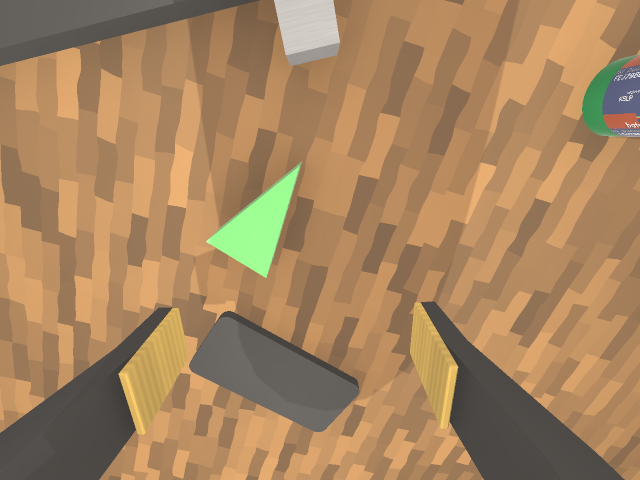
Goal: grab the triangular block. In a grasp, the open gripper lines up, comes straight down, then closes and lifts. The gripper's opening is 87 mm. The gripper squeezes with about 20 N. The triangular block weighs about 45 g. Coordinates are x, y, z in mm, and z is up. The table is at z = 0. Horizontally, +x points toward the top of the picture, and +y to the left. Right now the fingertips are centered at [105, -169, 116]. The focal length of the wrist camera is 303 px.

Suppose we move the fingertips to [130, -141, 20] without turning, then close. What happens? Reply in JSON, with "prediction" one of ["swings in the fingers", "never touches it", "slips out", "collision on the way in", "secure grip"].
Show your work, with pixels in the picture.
Open fingertips: [198, 208] and [331, 205]
Their height above the table: 20 mm
Way in: clear.
The fingers overlap it by 10 mm from their tips.
Width at the pads: 39 mm
Once gripped, the pads press on it about 15° from head-on.
Weight: about 45 g
Center of mass: [260, 224], 13 mm horizontally from the middle of where it's gripped
The pads can hold that.
Answer: {"prediction": "secure grip"}

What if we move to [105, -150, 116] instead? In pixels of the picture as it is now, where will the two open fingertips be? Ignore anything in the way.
[136, 332] and [363, 328]

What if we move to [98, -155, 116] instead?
[153, 347] and [375, 343]

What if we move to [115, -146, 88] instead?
[158, 276] and [347, 272]

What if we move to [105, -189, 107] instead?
[243, 318] and [454, 313]
